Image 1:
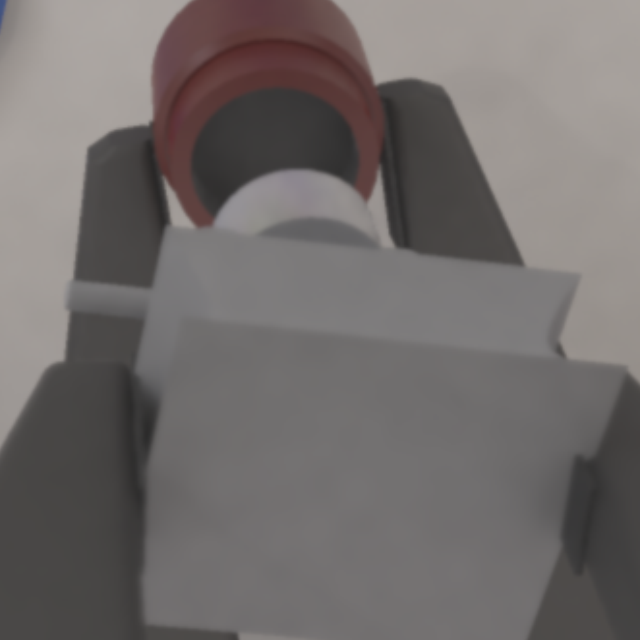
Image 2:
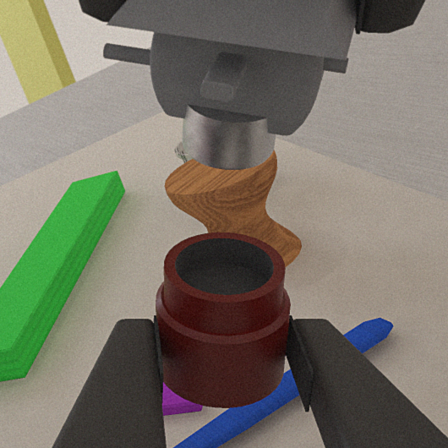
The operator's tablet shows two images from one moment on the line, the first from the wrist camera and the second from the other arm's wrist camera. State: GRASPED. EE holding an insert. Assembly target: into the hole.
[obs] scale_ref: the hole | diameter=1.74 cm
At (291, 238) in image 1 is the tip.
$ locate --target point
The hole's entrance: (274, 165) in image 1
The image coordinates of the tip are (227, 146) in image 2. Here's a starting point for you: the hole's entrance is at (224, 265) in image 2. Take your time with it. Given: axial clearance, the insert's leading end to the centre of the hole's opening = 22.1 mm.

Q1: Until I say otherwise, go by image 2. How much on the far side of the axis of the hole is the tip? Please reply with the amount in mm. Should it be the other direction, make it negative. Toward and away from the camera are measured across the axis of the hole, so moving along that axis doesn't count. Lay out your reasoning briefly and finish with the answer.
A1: Image 2: tip at (227, 146), hole at (224, 265)
Image 1: tip at (291, 238), hole at (274, 165)
Let g be the gap along the axis, d the offset away from image 2's camera, and s the offset to the right in image 2
s ≈ -0.3 mm
In image 2 it looks 19.8 mm out along the axis: 0.82 g + 0.58 d = 19.8
In image 1 it looks 6.9 mm out along the axis: 0.44 g - 0.89 d + 0.16 s = 6.9
Solving: g = 22.0 mm, d = 3.1 mm
Answer: 3.1

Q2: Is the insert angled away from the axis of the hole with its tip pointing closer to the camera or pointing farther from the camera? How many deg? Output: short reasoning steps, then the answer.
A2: Tip at (227, 146)
20 mm back along its center line: (239, 33)
If it were straight, that would be at (232, 29)
The difference has a component of 3.3 px closer to the camera
At about 2.29 px/mm, that's 3.3 / 2.29 = 1.4 mm
Its tail end leans asin(1.4 / 20) = 4° that way, so its tip points farther from the camera
Answer: Farther, 4°

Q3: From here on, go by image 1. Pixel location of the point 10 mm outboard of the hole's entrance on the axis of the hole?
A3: (283, 208)

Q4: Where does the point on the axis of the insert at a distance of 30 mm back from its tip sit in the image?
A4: (345, 439)

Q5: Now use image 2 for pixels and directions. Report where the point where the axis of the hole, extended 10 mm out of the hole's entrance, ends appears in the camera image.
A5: (226, 217)

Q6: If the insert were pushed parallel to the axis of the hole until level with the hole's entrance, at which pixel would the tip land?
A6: (222, 255)

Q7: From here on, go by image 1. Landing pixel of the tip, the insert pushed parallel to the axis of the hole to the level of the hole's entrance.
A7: (272, 138)
